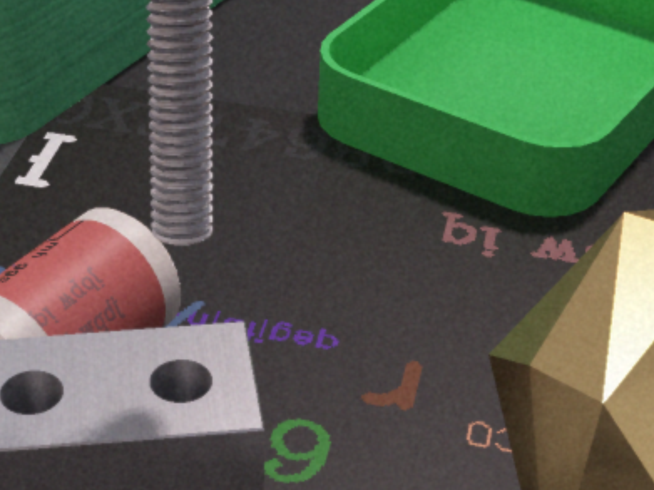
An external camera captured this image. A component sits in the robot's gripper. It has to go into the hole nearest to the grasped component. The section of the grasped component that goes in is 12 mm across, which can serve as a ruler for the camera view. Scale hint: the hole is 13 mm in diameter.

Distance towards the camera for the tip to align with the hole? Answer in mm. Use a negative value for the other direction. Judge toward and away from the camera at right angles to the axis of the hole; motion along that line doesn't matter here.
+3

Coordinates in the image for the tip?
(182, 233)

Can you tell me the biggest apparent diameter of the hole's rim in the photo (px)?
63 px

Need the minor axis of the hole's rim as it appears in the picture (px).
43 px

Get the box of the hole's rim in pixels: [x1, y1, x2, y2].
[149, 359, 212, 403]

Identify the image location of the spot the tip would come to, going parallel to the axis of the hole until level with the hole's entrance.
(185, 370)

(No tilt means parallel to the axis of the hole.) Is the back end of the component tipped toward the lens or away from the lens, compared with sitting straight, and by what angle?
Away from the lens, 14°

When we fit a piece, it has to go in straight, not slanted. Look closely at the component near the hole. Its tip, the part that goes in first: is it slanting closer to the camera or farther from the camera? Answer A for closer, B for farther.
A

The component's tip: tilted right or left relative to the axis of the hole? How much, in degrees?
Left, 1 degree

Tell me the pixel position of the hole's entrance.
(181, 380)
